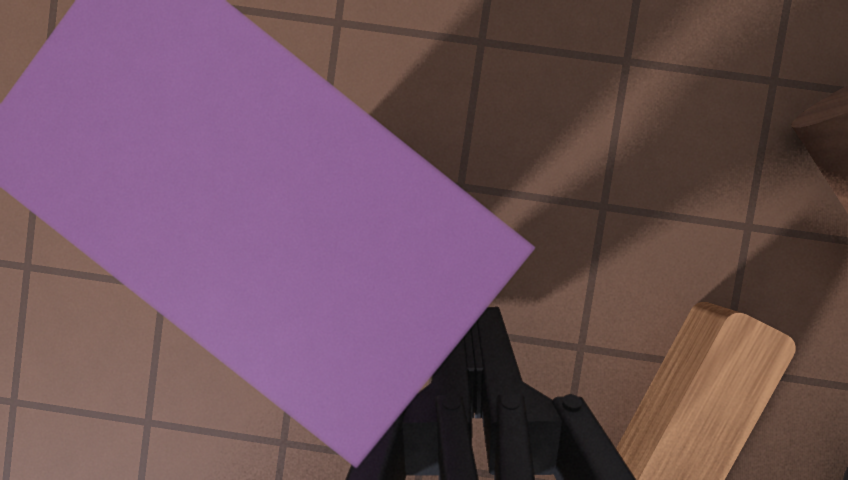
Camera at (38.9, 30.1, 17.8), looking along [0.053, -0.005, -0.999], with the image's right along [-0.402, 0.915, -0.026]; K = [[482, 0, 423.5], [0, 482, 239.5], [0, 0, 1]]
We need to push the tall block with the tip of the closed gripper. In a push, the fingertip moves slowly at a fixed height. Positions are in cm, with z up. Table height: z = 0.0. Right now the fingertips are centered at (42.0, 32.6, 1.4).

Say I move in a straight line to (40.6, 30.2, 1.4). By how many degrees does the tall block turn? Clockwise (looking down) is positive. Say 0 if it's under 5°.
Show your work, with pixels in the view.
The push goes from (468, 330) to (418, 265).
In the view, it goes mostly up.
The center of mass is at (351, 210). Projected to the push's height, it's at (376, 212).
The push's line passes through the center of mass.
Pushing up, through the center of mass, slides it with almost no turn.
Answer: 0
